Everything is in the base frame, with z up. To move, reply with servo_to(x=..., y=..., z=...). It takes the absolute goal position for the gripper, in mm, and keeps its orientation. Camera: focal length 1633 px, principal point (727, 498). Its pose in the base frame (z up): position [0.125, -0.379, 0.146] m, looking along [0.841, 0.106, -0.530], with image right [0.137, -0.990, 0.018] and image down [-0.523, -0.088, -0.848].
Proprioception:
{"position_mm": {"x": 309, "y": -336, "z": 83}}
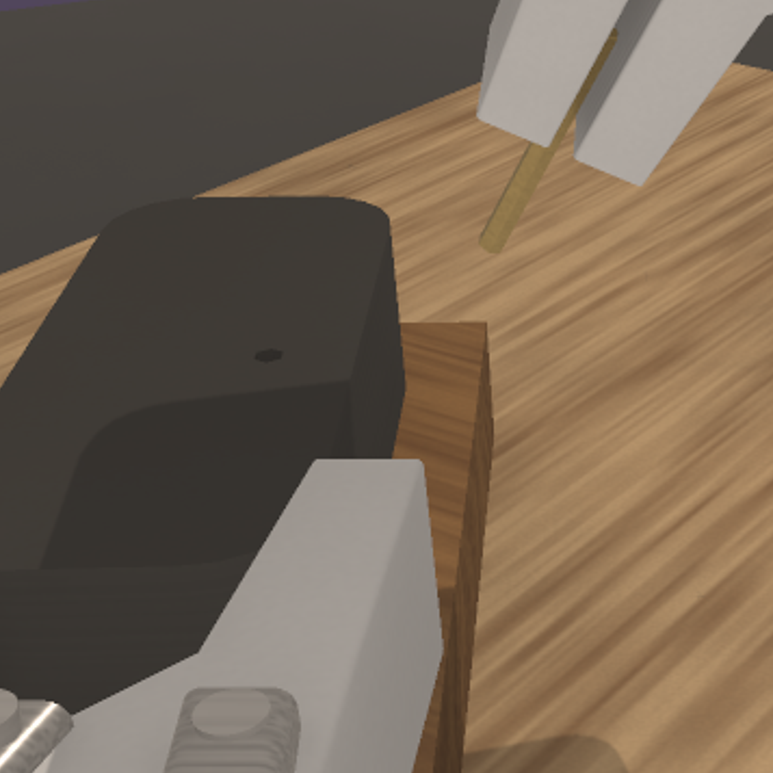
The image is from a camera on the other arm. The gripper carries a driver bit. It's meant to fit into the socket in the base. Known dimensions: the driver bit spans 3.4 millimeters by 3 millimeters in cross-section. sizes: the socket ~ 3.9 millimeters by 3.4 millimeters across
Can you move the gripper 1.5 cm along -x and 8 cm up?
servo_to(x=294, y=-336, z=163)
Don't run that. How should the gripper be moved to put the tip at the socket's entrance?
servo_to(x=297, y=-310, z=71)
